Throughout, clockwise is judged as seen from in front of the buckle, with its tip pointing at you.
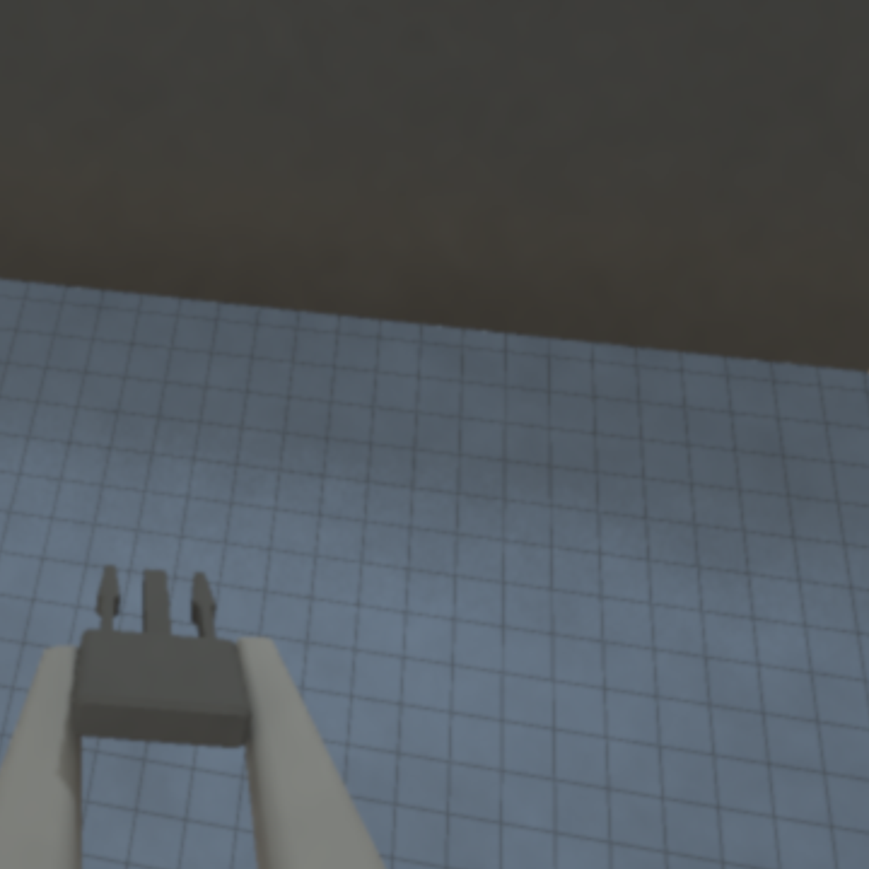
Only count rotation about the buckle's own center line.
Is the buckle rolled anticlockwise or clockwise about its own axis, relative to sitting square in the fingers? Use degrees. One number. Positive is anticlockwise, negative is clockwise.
9

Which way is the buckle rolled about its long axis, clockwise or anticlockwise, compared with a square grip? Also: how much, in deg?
Anticlockwise, 9°
